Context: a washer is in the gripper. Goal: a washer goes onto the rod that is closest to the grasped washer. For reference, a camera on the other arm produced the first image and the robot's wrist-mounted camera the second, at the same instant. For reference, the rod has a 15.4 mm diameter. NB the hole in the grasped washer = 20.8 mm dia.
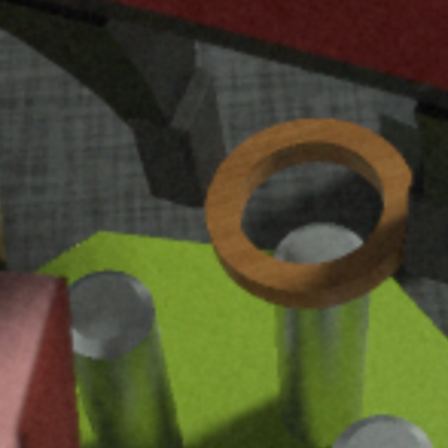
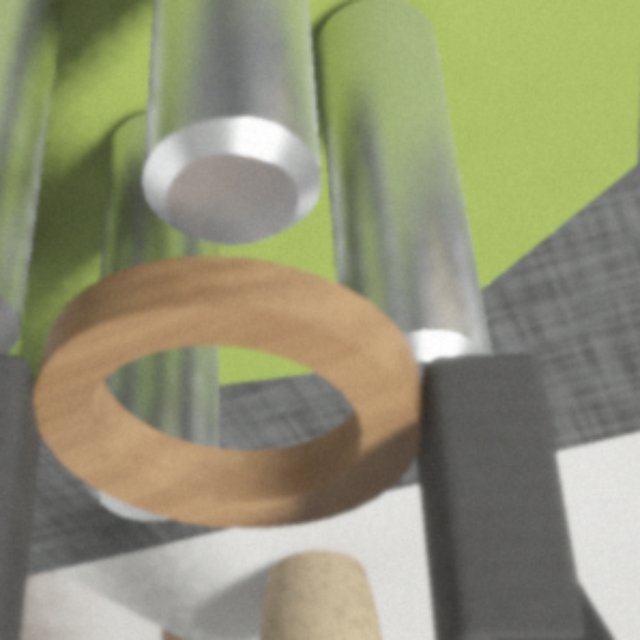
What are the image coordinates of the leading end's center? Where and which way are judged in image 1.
(313, 221)

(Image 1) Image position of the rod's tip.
(322, 258)

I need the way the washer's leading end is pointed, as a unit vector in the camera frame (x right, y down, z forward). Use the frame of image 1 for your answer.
[0.10, 0.58, 0.81]

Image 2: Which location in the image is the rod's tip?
(232, 200)

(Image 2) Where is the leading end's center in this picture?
(230, 376)

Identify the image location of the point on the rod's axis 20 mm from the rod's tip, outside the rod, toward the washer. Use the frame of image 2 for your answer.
(233, 396)

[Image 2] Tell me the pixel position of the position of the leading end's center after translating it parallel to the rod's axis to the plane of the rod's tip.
(229, 228)

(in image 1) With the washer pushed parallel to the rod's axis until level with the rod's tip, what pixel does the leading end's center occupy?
(313, 277)

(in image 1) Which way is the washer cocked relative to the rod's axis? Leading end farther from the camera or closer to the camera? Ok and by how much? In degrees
Closer, 2°

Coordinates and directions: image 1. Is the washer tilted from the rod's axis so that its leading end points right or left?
Right

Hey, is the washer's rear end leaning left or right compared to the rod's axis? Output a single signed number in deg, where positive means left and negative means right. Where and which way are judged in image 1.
+5

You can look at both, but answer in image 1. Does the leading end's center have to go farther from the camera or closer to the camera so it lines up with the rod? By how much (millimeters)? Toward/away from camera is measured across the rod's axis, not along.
Farther, 3.3 mm

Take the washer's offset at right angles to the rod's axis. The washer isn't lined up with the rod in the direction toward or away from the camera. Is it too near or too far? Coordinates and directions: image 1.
Too near
